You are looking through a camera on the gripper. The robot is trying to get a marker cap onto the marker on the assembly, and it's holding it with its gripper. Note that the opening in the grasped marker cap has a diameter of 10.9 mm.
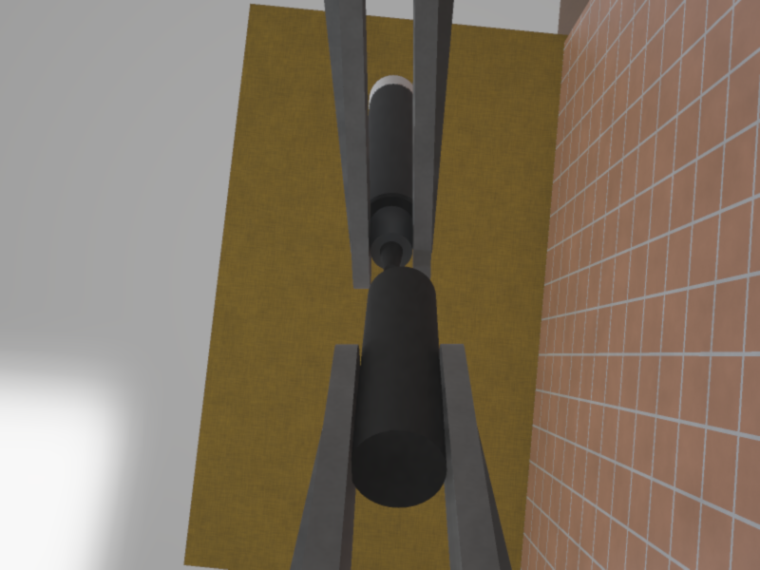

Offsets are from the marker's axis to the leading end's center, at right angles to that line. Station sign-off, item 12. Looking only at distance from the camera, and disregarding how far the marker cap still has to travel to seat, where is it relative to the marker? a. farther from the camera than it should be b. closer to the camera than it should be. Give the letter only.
a
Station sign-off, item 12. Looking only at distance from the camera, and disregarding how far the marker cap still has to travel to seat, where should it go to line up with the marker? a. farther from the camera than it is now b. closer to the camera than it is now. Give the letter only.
b
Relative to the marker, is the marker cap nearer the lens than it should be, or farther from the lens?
Farther
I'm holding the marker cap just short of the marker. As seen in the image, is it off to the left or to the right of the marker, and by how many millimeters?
To the right, 2.1 mm
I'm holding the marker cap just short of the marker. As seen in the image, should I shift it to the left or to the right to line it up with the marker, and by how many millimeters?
To the left, 2.1 mm
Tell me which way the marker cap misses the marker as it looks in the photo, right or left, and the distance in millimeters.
Right, 2.1 millimeters
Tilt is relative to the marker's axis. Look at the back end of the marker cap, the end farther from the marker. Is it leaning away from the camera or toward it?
Toward it
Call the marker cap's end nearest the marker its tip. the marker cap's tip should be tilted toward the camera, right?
yes
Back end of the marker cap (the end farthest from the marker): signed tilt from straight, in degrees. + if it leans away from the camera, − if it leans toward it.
-3°
